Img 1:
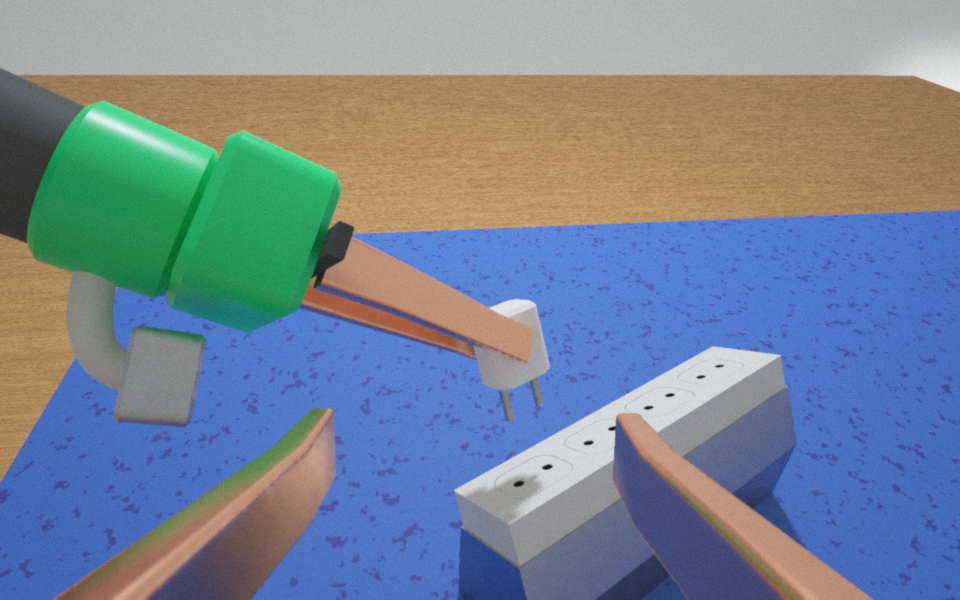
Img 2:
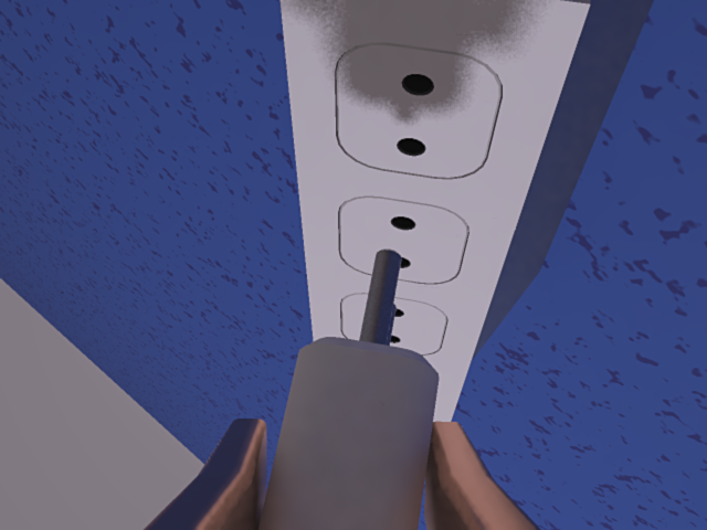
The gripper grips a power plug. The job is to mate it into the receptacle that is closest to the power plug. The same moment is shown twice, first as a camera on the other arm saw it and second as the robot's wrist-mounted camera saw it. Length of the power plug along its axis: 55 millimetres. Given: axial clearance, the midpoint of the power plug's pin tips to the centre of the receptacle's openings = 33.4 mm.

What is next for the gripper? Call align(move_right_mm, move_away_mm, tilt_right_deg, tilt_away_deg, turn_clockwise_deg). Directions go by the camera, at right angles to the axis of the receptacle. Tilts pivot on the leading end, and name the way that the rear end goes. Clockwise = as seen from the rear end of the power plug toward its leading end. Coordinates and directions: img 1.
align(-3.5, -2.6, 0, 0, 0)
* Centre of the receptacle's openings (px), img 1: (533, 475)
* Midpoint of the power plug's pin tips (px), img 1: (525, 412)
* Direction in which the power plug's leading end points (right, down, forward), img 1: [0.23, 0.95, 0.20]
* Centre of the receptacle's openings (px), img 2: (414, 117)
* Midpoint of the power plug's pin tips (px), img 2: (387, 279)
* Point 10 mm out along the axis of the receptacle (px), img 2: (406, 159)
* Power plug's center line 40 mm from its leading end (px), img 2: (345, 503)
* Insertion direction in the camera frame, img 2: [0.18, -0.87, 0.47]
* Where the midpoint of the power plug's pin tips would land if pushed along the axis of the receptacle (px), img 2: (414, 131)
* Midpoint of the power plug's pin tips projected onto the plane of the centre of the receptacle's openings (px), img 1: (539, 471)
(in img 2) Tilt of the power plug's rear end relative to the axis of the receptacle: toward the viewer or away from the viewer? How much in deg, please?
0°
